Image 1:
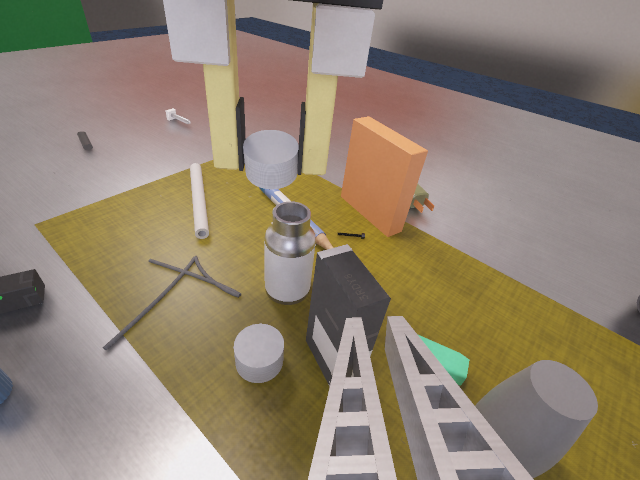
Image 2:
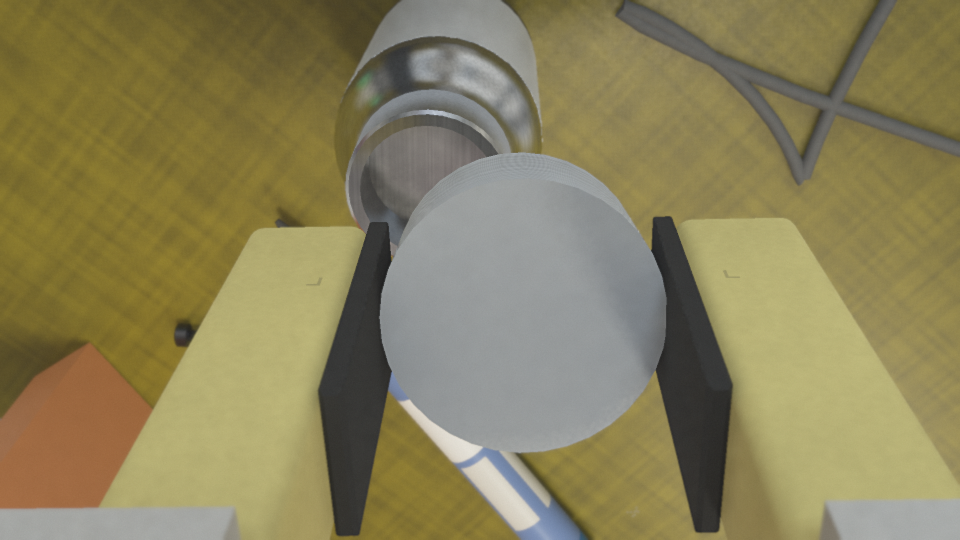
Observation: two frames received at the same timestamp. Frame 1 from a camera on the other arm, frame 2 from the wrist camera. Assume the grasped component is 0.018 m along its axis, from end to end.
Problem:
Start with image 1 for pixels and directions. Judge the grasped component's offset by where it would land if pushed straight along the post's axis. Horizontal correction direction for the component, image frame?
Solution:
right

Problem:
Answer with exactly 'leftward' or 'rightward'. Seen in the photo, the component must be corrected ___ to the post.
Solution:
rightward

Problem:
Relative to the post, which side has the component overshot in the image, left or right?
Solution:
Left

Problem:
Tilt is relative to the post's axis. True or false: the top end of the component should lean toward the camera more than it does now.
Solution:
False
